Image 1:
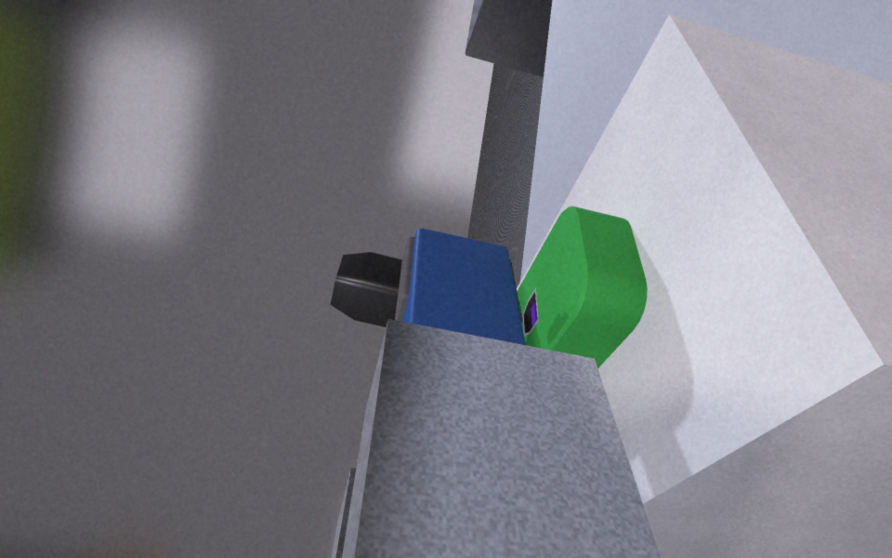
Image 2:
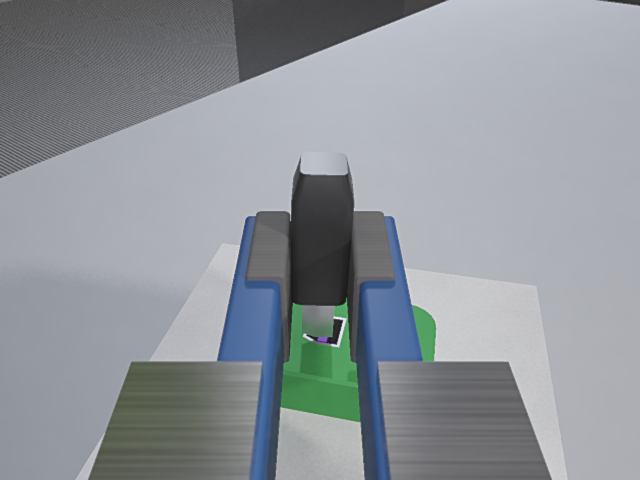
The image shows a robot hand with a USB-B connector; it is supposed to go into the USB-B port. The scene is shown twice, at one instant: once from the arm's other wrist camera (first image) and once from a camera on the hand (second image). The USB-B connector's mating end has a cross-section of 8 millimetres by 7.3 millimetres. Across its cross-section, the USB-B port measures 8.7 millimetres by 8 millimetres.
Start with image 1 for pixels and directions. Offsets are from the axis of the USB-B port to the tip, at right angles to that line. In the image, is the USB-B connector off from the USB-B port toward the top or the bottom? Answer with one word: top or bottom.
bottom
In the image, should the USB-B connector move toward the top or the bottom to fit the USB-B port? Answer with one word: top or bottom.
top
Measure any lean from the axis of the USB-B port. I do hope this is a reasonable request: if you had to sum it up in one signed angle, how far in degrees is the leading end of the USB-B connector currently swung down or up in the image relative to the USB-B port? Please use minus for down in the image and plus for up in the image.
-2°
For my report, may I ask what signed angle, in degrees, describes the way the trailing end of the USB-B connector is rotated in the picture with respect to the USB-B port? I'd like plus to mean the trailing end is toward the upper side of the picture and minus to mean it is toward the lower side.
+2°
